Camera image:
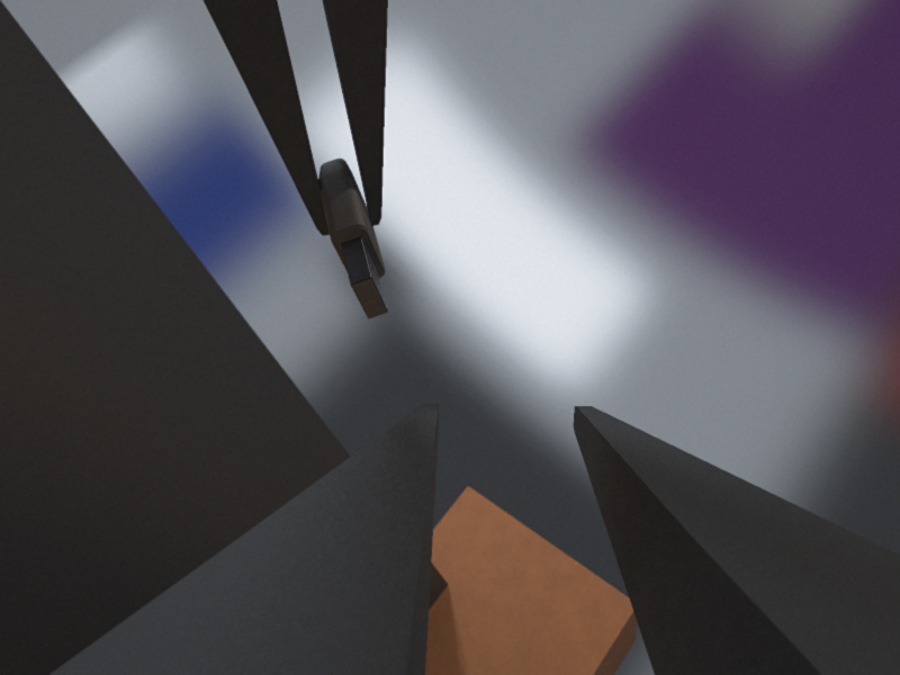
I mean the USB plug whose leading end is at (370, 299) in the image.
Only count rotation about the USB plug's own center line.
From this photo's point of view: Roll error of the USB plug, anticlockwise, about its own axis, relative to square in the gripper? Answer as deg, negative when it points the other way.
10
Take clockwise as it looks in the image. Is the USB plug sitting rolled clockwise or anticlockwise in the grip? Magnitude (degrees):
Anticlockwise, 10 deg
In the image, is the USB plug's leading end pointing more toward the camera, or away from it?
Toward
